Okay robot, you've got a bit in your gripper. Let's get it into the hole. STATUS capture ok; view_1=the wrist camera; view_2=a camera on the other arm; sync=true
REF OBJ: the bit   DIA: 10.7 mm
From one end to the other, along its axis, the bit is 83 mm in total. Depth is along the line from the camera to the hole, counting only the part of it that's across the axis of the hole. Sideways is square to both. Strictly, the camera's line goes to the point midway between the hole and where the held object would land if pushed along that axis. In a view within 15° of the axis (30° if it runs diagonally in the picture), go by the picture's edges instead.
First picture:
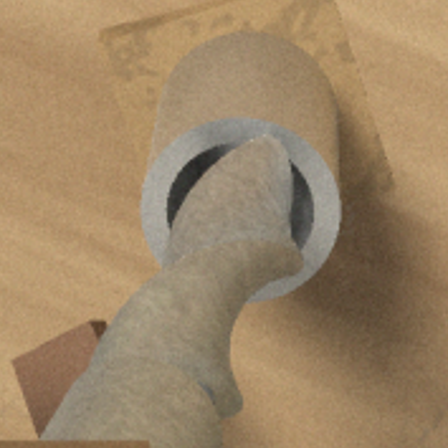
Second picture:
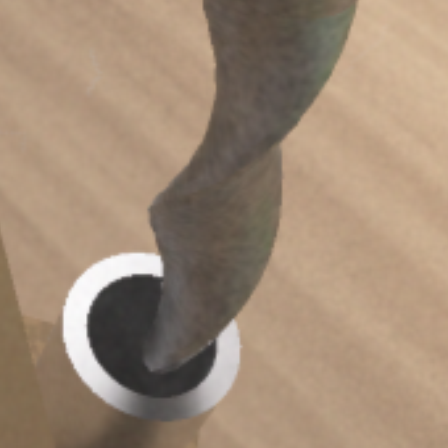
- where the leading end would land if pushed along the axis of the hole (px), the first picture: [263, 193]
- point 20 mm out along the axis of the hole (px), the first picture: [231, 311]
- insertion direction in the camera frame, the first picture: [0.07, -0.39, 0.92]
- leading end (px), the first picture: [263, 195]
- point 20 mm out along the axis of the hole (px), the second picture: [217, 225]
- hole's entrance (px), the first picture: [240, 212]
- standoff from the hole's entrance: 0.5 mm
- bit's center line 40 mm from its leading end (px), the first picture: [161, 392]
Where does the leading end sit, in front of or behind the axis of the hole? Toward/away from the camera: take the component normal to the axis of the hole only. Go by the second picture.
behind
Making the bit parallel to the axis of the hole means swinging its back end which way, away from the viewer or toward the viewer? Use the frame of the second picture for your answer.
toward
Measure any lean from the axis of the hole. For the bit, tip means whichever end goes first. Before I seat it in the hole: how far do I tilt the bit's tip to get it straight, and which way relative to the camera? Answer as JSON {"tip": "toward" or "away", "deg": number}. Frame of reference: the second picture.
{"tip": "away", "deg": 2}
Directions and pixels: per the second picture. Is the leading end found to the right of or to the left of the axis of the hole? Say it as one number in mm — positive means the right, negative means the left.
1.9
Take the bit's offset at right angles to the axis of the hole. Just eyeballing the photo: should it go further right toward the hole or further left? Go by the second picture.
It should go further left.
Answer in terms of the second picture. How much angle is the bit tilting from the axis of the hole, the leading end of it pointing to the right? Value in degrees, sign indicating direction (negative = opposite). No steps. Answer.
8
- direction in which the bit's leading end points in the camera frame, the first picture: [0.22, -0.35, 0.91]
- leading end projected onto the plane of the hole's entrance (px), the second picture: [178, 332]
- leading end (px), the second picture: [180, 329]
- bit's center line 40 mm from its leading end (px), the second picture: [269, 28]
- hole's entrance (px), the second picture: [152, 334]
